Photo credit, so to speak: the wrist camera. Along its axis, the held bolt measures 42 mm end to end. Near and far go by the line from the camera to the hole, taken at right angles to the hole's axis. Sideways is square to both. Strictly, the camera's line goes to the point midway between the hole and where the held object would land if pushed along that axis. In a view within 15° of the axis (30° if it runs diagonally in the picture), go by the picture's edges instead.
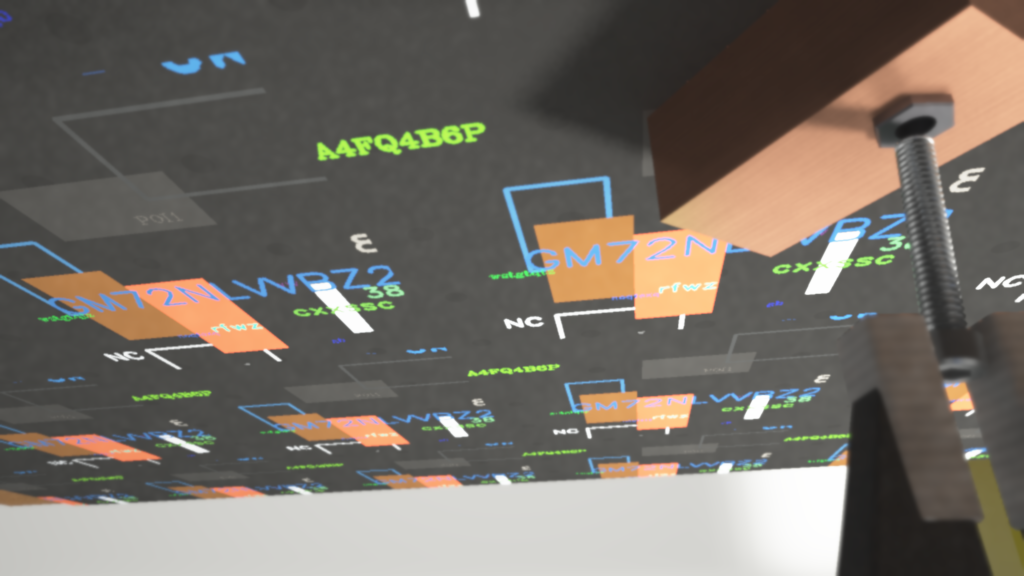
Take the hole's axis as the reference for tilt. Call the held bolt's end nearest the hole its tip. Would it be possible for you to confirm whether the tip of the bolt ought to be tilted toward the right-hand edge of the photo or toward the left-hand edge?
It ought to be tilted toward the left-hand edge.
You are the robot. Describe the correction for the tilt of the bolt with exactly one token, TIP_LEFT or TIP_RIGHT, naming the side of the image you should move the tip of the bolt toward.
TIP_LEFT
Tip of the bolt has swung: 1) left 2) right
2
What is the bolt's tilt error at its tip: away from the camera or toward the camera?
The tip is off by 5° away from the camera.
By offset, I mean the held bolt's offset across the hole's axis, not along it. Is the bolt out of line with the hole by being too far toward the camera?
No
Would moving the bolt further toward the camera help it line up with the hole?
Yes
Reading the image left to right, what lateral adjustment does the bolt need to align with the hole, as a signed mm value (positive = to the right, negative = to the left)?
+1.1 mm
